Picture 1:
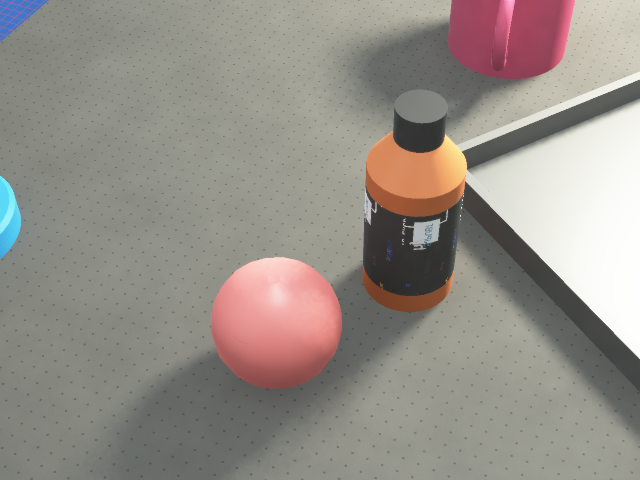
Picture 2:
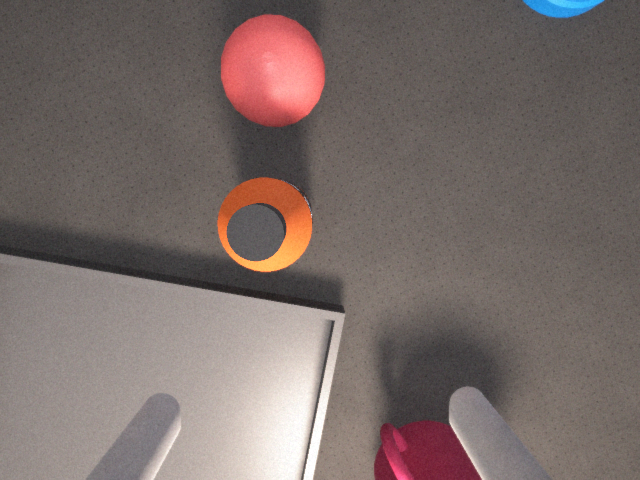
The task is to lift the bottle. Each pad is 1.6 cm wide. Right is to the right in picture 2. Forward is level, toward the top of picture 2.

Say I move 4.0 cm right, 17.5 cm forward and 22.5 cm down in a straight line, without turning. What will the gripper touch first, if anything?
The bottle
